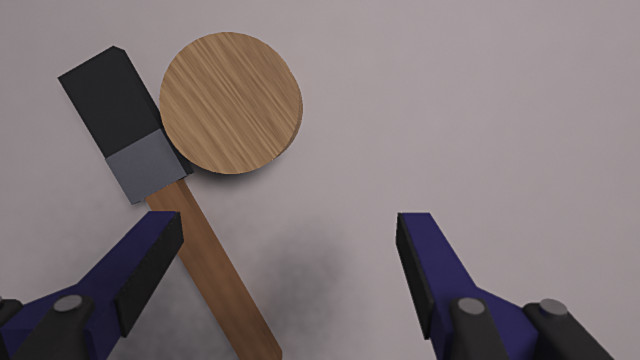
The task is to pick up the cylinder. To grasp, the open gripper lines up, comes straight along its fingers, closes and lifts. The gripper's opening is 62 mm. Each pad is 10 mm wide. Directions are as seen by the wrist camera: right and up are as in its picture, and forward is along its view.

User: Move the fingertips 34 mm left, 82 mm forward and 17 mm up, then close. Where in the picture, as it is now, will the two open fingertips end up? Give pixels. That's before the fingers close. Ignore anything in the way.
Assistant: (166, 172) and (295, 173)

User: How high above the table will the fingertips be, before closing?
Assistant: 19 mm

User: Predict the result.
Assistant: A finger catches its edge, and pushes it aside.

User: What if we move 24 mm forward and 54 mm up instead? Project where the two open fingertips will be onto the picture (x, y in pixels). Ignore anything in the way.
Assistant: (204, 62) and (383, 62)

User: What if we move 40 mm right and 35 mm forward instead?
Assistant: (318, 216) and (486, 217)

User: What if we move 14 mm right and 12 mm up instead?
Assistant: (230, 184) and (444, 185)

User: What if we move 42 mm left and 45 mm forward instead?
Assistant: (113, 214) and (270, 215)
